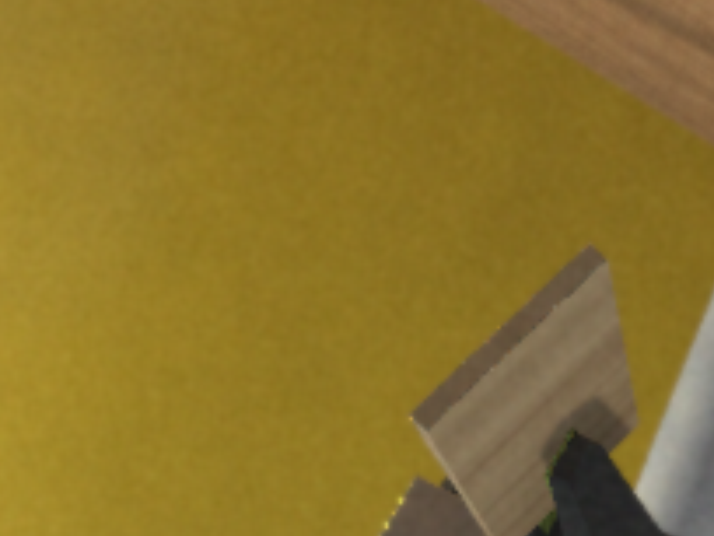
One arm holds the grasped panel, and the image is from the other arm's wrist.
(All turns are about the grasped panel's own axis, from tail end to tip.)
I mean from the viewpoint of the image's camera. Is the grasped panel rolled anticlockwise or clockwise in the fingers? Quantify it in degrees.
Clockwise, 16 deg

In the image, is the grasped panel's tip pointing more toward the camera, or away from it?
Toward

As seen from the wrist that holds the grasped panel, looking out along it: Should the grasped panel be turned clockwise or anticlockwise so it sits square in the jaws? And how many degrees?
Clockwise, 16 deg

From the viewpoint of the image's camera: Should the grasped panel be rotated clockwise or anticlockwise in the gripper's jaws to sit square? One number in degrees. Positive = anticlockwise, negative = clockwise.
16

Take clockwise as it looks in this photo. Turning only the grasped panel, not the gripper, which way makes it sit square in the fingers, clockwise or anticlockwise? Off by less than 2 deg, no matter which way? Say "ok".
Anticlockwise
